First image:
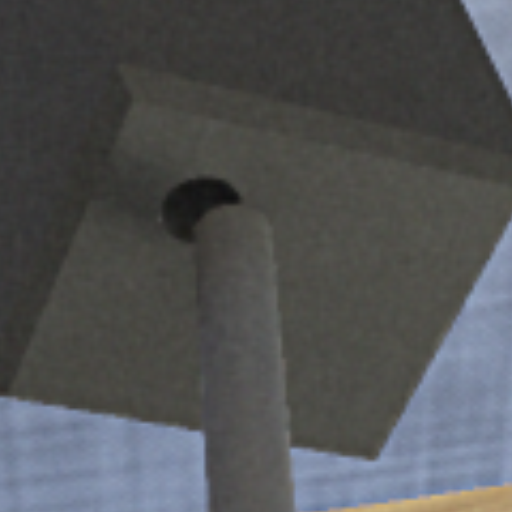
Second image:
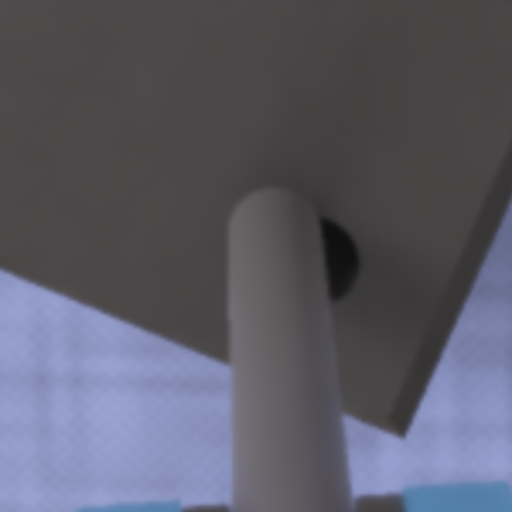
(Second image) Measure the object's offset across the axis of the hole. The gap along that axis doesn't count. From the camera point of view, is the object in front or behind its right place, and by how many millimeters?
In front, 1 mm

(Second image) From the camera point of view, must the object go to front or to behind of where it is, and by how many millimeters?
To behind, 1 mm

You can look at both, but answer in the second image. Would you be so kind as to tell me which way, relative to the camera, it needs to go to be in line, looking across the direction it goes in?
Away from the camera

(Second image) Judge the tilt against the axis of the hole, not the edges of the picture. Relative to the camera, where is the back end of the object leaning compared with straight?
Toward the camera

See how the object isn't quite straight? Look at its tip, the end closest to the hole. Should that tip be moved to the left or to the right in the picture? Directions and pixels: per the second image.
Right

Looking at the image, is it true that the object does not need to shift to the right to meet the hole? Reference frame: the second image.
No
